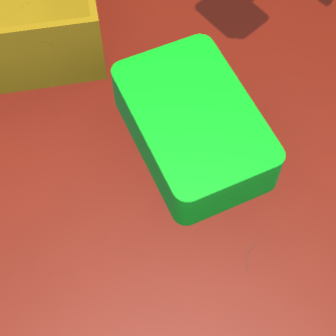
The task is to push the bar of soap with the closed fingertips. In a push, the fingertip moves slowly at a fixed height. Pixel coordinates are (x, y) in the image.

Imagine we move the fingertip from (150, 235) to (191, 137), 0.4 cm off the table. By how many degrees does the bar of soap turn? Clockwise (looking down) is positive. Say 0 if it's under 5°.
-15
